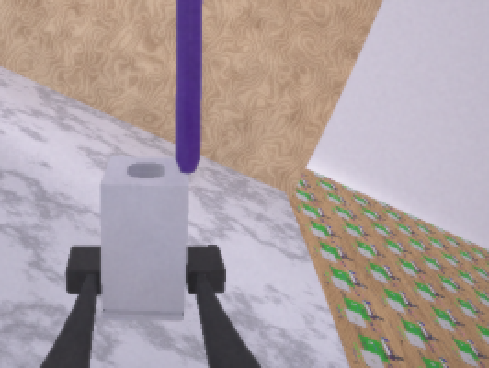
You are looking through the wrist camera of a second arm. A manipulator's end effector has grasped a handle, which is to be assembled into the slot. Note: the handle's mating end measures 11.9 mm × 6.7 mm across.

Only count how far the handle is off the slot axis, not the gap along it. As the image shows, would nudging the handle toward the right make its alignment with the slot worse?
Yes
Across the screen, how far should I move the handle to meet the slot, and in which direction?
11.2 mm to the left
